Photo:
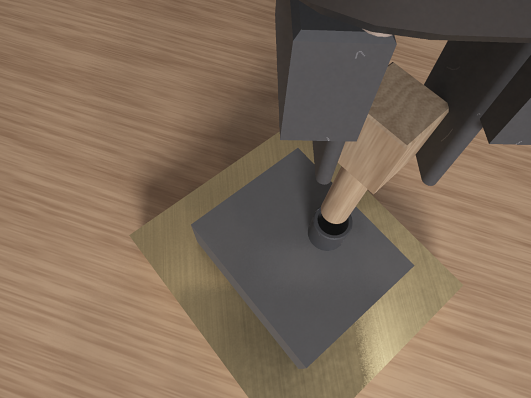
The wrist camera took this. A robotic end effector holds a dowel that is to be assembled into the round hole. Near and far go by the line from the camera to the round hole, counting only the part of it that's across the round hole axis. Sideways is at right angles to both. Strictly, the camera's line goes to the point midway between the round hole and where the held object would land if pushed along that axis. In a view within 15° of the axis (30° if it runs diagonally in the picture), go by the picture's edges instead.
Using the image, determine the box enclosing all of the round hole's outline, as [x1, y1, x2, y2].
[317, 206, 348, 235]
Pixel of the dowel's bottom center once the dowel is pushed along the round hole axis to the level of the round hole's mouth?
(332, 215)
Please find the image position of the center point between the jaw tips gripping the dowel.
(370, 146)
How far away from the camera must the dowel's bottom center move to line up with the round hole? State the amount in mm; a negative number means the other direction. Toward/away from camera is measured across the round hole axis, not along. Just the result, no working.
-1.5
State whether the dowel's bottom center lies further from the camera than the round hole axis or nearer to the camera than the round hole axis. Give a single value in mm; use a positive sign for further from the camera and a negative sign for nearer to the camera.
1.5
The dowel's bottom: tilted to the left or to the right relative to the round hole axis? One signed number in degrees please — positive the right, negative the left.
-1
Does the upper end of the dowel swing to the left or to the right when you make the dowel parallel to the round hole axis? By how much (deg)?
left, 1°
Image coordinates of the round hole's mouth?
(333, 220)
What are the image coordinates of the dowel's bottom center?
(334, 211)
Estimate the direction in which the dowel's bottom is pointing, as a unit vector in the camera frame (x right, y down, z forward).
[-0.09, 0.44, 0.89]
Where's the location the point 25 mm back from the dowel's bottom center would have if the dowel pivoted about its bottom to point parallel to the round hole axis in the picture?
(352, 178)
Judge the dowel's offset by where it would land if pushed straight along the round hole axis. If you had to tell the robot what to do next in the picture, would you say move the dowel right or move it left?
I'd say move it right.
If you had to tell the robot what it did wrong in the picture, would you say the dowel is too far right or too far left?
I'd say it's too far left.
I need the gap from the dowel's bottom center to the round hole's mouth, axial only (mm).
3.6 mm
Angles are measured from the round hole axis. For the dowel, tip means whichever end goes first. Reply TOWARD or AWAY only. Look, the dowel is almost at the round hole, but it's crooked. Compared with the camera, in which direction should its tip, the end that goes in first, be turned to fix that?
AWAY
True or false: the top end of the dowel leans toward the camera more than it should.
False
